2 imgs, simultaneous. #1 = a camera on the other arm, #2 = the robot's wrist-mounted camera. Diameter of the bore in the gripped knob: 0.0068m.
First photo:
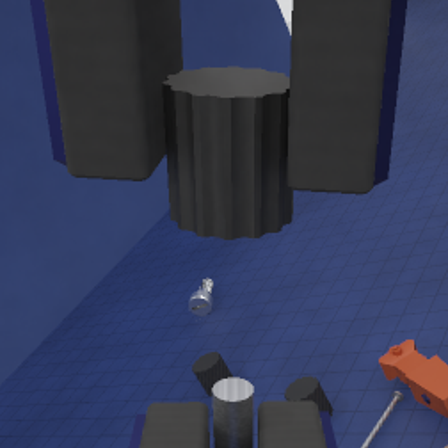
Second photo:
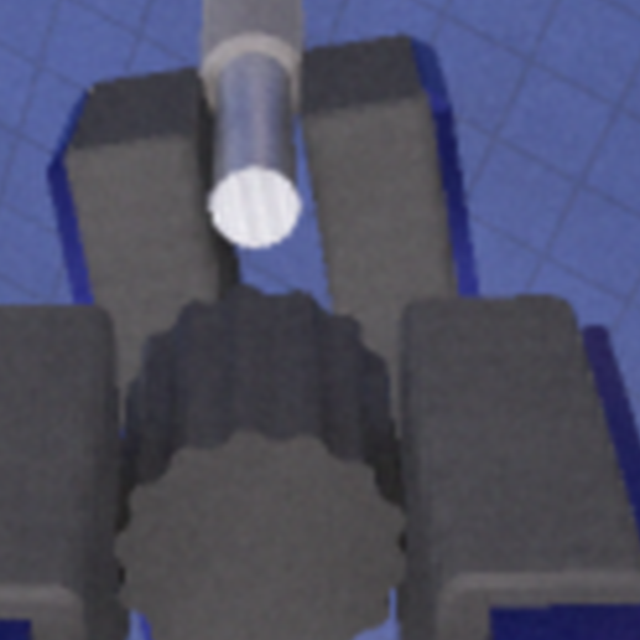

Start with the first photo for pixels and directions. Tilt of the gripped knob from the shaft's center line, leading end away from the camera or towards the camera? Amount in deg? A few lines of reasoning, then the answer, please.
If it were straight, the gripped knob would be seen about 68° from end-on
It's seen about 68° from end-on
Its tail end leans 68 - 68 = 0°
Answer: 0°
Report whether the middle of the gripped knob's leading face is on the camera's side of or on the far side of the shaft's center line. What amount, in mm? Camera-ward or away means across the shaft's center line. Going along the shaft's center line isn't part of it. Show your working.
The first photo: leading end at [232, 215], shaft at [233, 389]
The second photo: leading end at [259, 401], shaft at [255, 207]
Let g be the gap along the axis, d the offset away from the first photo's camera, and s the offset to the right in the first photo
s ≈ 0.1 mm
In the first photo it looks 23.6 mm out along the axis: 0.82 g + 0.58 d = 23.6
In the second photo it looks 12.2 mm out along the axis: 0.42 g - 0.89 d - 0.15 s = 12.2
Solving: g = 28.9 mm, d = -0.1 mm
Answer: 0.1 mm to the camera's side
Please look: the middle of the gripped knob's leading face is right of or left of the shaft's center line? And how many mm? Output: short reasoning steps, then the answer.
Leading end at [232, 215], shaft at [233, 389]
Gap along the axis ≈ 28.9 mm
Pushed straight on, it lands at [233, 389]
Its miss has a component of 0.8 px right
Scale that way ≈ 6.38 px/mm
Offset = 0.8 / 6.38 = 0.1 mm
Answer: 0.1 mm right
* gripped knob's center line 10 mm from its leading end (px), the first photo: [231, 141]
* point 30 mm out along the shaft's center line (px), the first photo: [231, 207]
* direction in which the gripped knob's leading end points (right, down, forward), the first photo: [-0.03, 0.83, 0.55]
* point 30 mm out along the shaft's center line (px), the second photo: [257, 410]
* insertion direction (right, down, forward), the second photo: [-0.05, -0.43, 0.90]
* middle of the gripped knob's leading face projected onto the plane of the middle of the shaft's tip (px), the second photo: [257, 207]
